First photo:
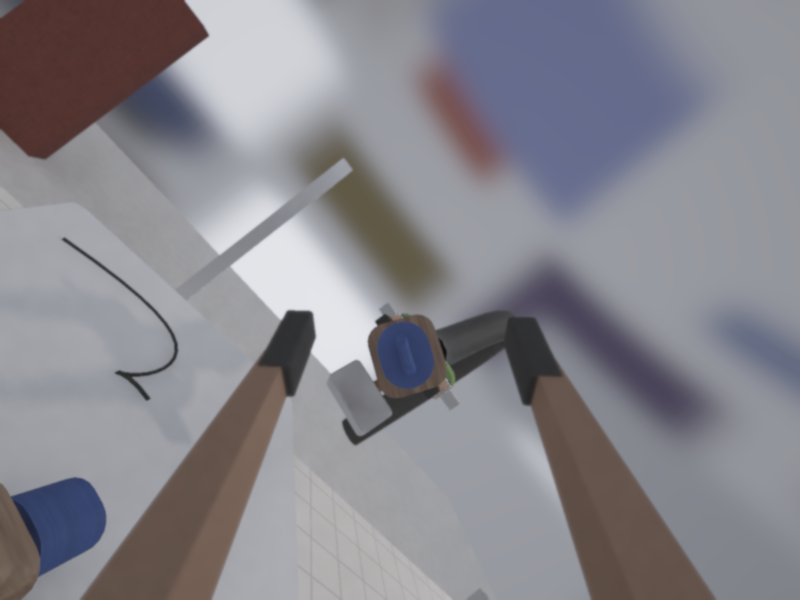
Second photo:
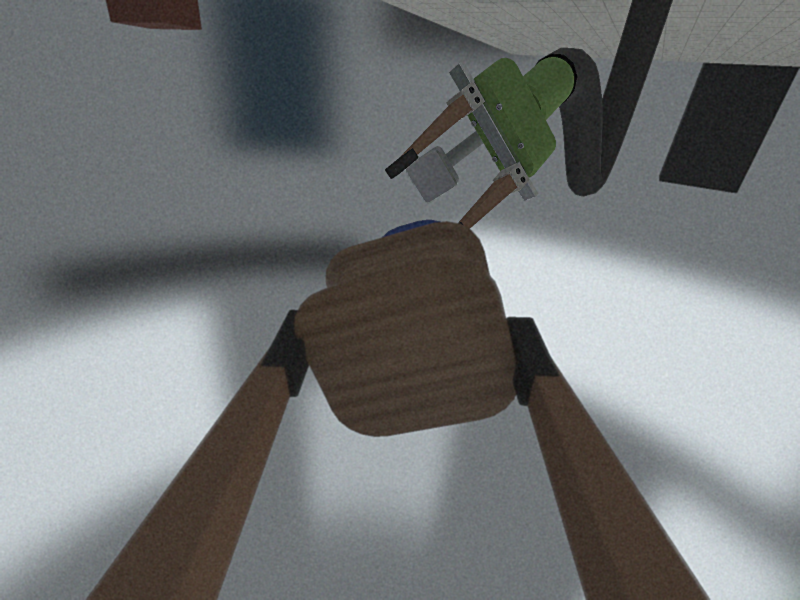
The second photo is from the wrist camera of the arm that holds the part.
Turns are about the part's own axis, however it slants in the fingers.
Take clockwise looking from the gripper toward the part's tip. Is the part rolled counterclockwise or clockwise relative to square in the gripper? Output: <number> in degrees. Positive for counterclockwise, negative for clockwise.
18.3

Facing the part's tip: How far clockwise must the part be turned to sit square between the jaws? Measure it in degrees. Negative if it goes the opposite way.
-18.3

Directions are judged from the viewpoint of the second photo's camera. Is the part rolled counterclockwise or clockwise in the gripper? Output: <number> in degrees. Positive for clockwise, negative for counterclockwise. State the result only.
-18.3

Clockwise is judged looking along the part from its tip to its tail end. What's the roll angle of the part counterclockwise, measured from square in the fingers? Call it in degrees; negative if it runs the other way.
-18.3

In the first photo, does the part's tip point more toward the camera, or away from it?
toward
